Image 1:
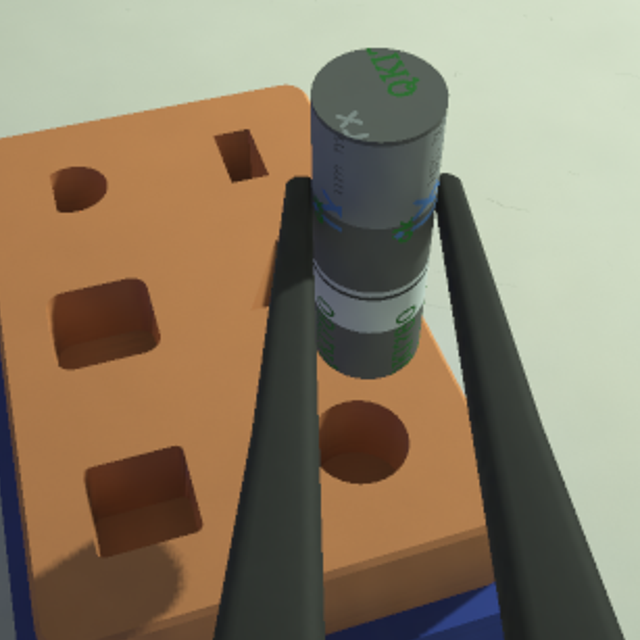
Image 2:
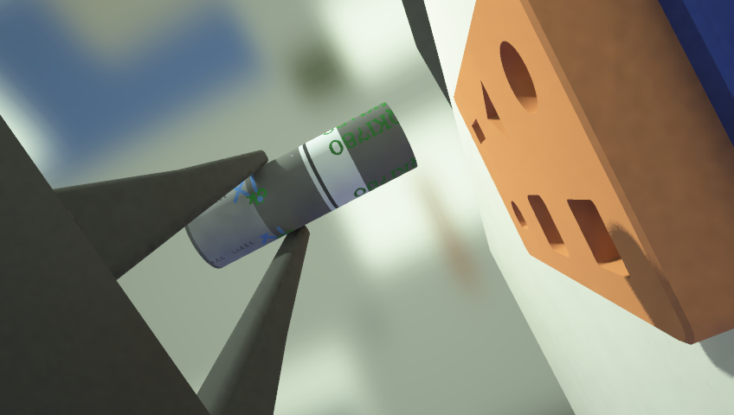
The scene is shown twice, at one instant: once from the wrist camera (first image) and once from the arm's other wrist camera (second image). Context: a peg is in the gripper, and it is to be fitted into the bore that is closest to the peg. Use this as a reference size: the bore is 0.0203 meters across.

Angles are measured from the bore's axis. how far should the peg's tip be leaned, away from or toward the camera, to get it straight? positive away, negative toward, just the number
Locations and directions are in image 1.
-6.6°
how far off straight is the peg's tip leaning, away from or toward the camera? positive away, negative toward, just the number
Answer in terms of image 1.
+6.6°
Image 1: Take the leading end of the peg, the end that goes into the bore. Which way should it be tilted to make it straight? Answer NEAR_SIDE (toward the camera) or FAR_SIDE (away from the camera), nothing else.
NEAR_SIDE
